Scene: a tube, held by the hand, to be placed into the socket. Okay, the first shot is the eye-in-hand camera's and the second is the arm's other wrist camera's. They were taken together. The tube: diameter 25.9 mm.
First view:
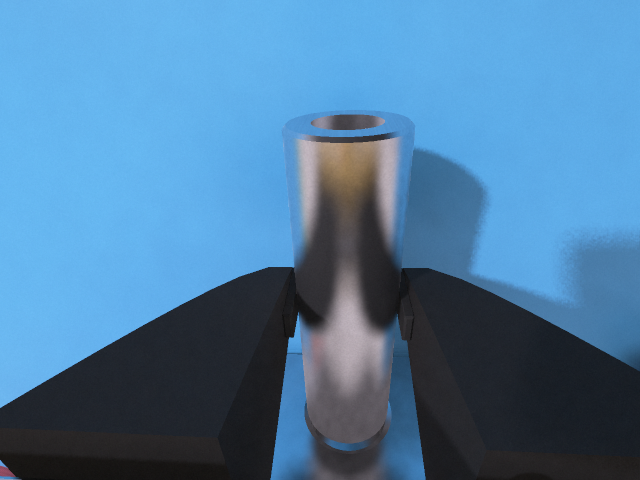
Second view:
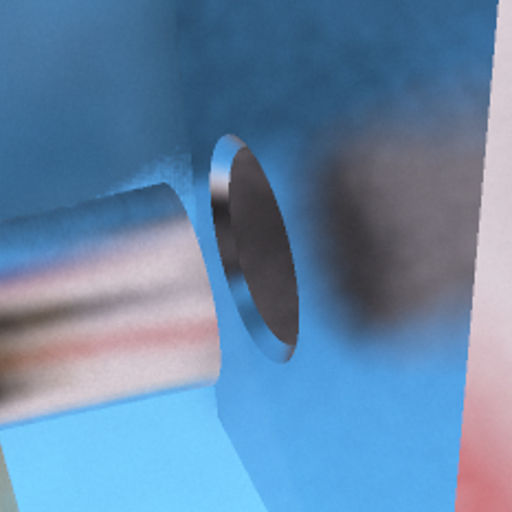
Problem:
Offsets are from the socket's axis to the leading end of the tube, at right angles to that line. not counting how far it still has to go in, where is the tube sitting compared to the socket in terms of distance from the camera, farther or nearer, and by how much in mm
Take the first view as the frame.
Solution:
nearer, 4.4 mm

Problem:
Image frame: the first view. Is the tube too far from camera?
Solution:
No

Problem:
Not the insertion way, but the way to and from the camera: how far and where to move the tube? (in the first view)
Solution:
4.4 mm farther from the camera
